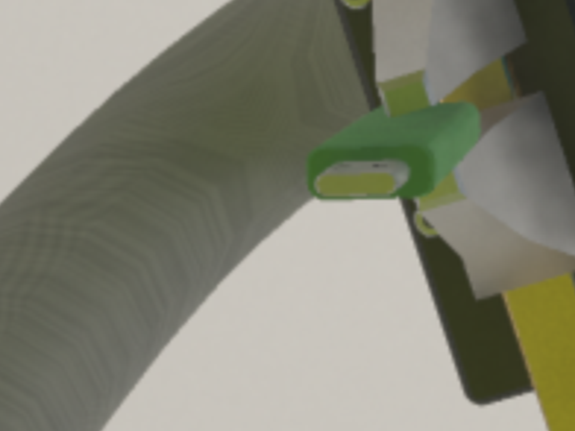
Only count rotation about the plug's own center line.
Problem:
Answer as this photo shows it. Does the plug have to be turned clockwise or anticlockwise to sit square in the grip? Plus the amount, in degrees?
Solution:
15° anticlockwise
